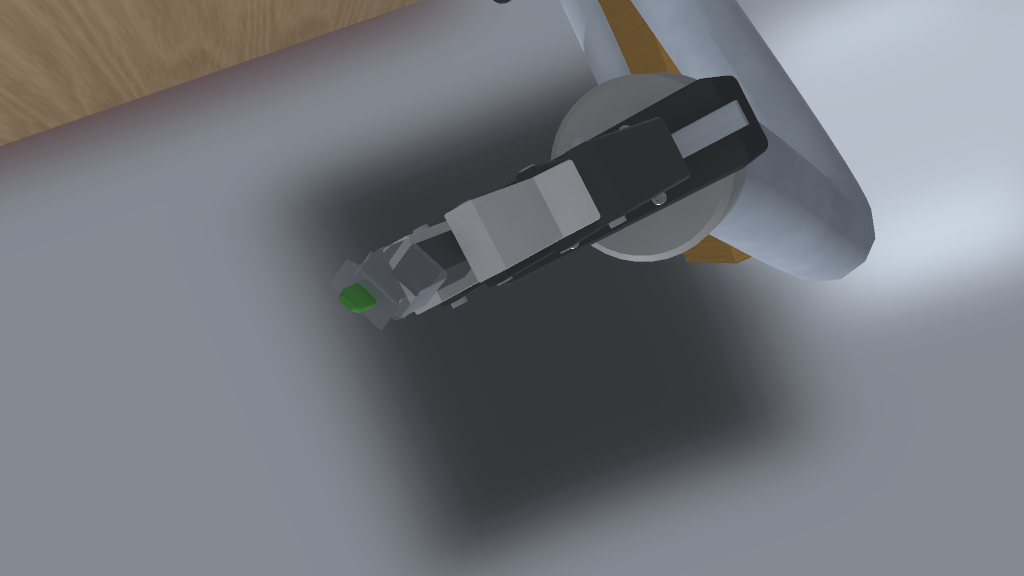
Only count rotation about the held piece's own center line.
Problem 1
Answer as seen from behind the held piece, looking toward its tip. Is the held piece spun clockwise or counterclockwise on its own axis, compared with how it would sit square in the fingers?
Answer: Clockwise
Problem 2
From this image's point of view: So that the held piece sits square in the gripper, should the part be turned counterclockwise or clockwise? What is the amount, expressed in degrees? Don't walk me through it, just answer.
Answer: Clockwise, 22.8°
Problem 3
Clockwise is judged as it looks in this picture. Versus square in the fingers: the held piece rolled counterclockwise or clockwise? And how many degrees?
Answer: Counterclockwise, 22.8°
